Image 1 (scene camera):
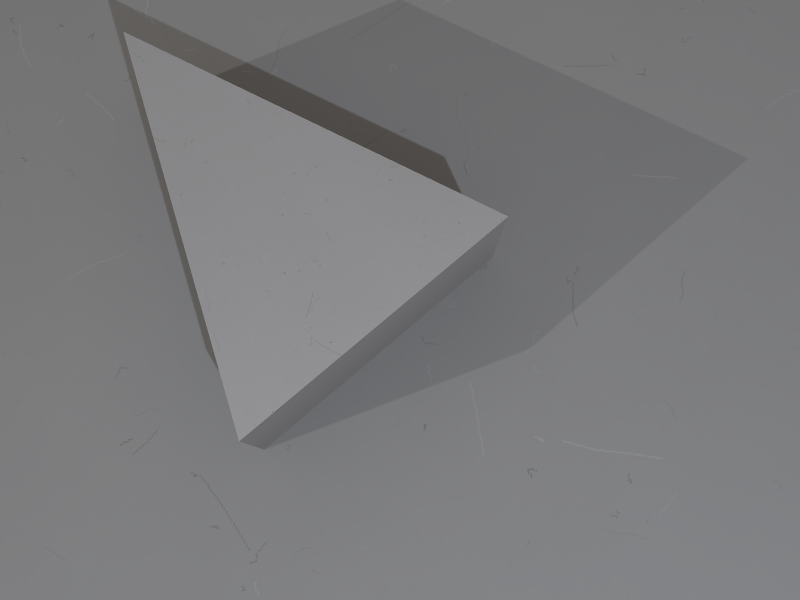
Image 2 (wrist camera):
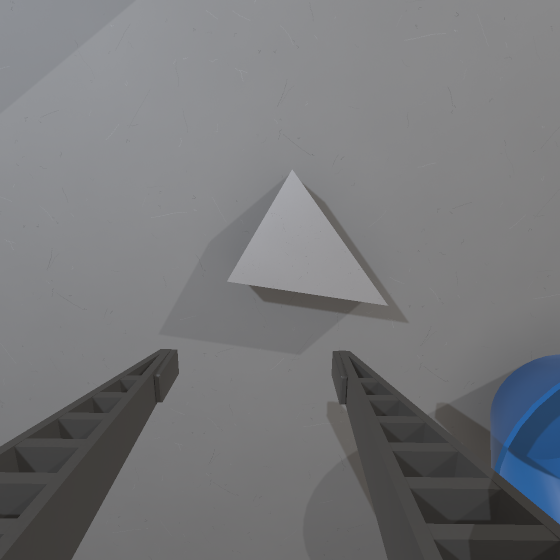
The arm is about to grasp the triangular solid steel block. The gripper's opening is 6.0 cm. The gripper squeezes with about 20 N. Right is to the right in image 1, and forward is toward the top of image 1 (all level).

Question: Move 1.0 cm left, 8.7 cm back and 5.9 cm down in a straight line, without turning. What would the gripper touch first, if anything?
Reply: Nothing
